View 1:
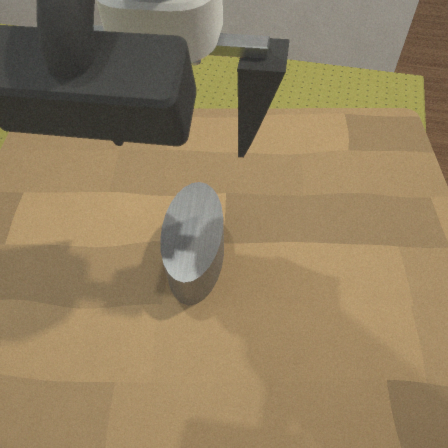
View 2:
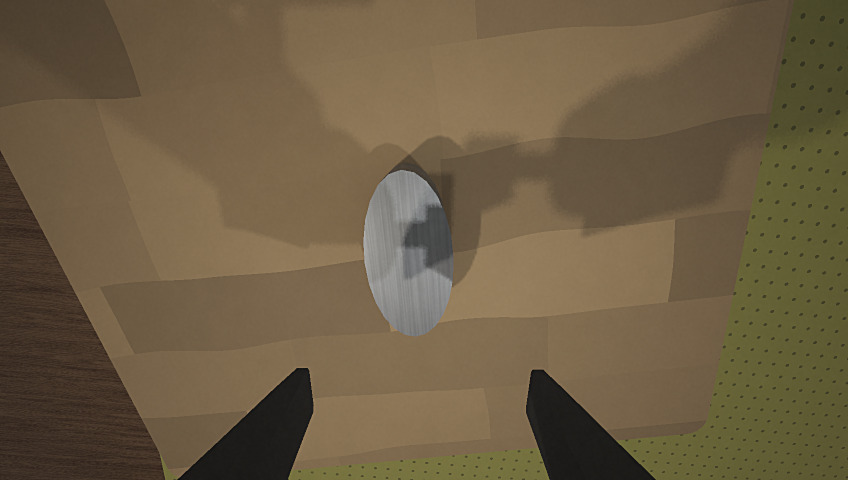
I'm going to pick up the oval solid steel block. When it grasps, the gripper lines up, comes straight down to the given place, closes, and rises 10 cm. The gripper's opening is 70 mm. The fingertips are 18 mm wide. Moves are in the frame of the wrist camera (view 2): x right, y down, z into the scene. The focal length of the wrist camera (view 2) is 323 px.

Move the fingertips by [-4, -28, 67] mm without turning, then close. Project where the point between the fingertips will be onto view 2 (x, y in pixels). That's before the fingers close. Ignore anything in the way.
[414, 277]

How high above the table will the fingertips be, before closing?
17 mm

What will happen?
It's held firmly, and lifts cleanly.

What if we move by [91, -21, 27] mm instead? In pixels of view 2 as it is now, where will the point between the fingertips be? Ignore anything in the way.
[646, 306]

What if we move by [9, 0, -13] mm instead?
[452, 409]

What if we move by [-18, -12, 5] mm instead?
[366, 346]

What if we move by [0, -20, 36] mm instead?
[421, 304]
